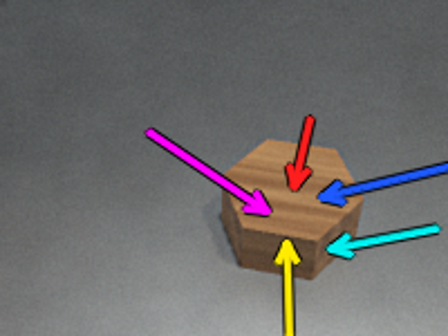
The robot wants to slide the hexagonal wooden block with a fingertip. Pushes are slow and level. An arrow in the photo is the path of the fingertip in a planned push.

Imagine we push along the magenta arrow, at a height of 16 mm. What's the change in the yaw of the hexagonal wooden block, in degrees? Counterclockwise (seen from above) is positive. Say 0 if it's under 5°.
29
